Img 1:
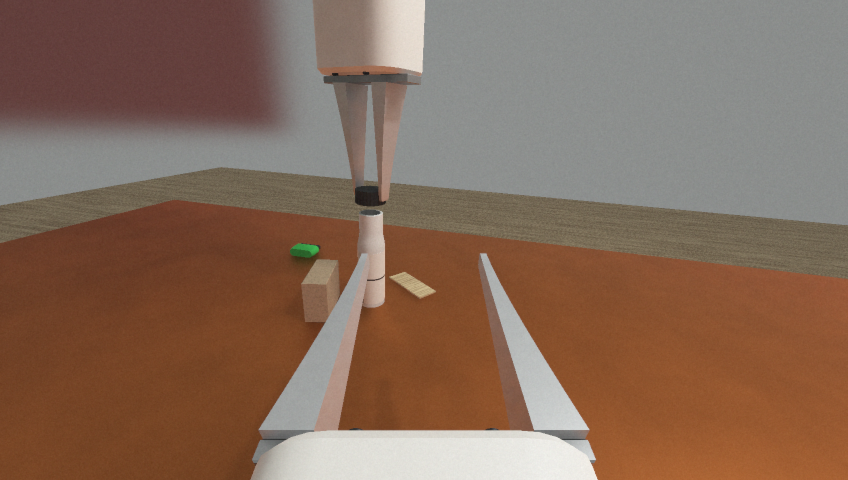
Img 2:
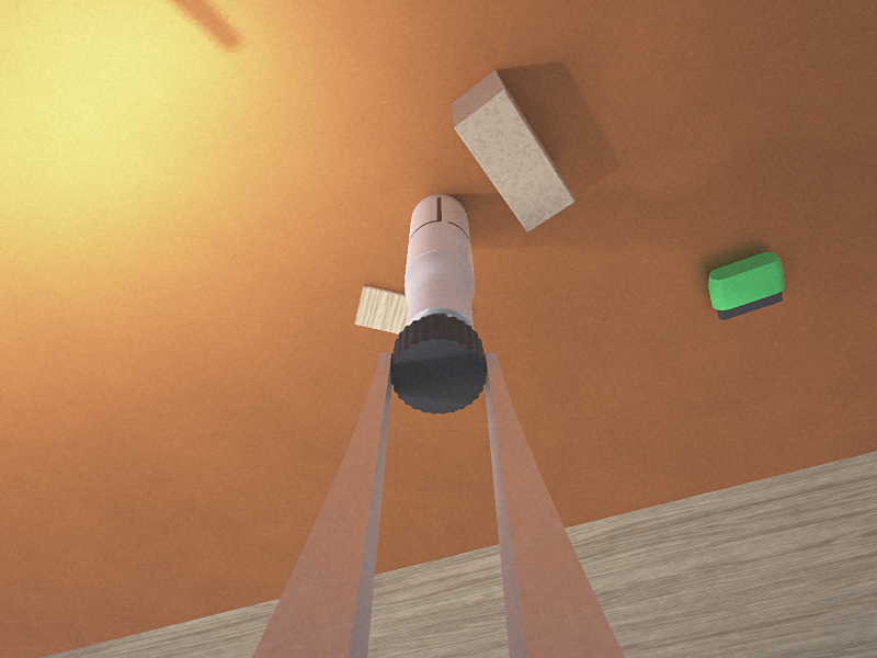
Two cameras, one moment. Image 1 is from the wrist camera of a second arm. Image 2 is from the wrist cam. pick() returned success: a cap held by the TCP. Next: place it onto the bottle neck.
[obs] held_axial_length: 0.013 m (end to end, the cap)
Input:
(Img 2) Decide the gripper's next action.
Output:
Shift the cap 0.6 mm away from the camera. Then guide it straight on.
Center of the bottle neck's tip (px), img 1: (370, 212)
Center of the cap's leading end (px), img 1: (370, 202)
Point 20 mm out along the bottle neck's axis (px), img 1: (370, 192)
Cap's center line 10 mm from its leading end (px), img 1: (370, 192)
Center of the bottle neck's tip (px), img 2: (439, 336)
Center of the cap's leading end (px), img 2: (438, 352)
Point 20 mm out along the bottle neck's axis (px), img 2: (440, 372)
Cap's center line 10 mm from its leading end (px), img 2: (438, 371)
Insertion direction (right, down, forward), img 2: [0.00, -0.55, 0.84]
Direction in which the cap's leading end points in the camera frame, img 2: [0.00, -0.55, 0.83]
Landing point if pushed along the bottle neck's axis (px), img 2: (438, 335)
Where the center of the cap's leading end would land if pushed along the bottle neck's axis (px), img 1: (370, 212)
